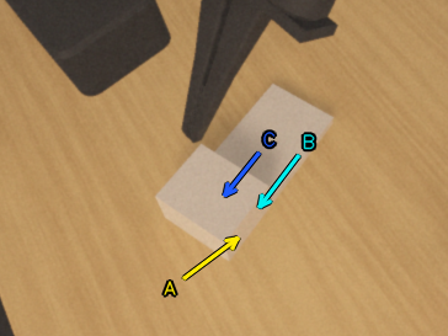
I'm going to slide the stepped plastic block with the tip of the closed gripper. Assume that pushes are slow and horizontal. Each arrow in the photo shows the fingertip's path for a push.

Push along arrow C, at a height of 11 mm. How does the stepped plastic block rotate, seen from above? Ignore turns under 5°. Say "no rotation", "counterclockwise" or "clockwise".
no rotation
